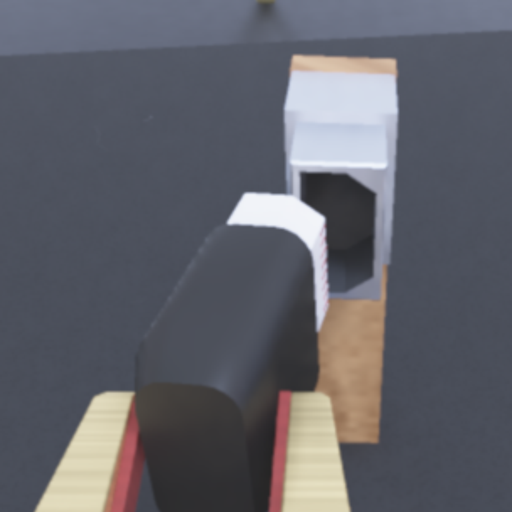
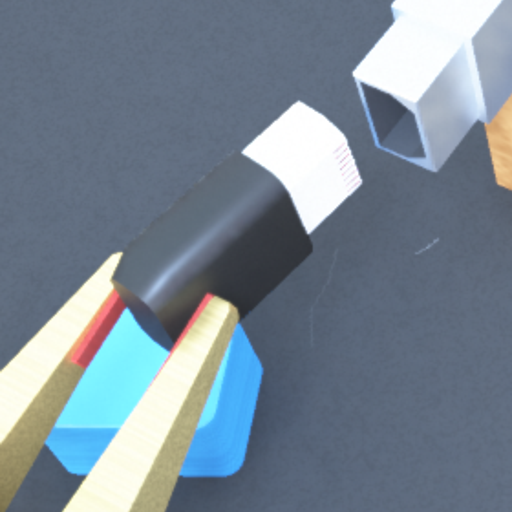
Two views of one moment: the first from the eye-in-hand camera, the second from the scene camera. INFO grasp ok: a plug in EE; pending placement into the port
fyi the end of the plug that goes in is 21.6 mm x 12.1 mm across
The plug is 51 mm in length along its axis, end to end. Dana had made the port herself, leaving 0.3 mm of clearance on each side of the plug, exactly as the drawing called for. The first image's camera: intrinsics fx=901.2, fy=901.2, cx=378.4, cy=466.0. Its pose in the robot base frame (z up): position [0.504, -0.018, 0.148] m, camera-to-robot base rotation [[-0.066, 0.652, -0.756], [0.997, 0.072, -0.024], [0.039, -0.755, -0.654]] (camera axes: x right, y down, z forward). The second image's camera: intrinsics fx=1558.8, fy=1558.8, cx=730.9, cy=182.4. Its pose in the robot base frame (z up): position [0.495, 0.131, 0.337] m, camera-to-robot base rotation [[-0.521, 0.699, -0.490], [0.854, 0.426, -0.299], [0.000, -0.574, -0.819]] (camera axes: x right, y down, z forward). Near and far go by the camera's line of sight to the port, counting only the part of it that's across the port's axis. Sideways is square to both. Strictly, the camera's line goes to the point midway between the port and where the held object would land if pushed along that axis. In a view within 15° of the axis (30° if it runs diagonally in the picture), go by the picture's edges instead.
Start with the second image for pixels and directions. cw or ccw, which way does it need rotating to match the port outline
cw
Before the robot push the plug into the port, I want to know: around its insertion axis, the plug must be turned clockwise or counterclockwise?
Clockwise
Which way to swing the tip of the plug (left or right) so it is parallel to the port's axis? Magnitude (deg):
7.4° left
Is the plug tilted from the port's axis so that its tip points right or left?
Right
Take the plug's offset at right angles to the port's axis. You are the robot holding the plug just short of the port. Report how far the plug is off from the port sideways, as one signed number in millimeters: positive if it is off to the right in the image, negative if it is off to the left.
-7 mm
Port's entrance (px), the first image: [337, 235]
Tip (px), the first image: [289, 259]
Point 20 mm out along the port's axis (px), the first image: [334, 295]
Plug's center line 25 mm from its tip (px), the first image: [250, 344]
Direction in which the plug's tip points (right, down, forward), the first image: [0.14, -0.64, 0.75]
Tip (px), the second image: [333, 147]
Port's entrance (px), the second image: [395, 125]
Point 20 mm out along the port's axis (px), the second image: [339, 195]
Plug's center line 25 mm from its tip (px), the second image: [244, 229]
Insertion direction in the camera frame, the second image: [0.46, -0.73, 0.51]
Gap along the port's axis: 0.011 m
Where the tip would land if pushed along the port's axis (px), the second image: [364, 108]
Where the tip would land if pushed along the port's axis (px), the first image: [293, 227]
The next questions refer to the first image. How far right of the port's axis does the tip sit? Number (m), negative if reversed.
-0.008
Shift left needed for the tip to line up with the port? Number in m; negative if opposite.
-0.008
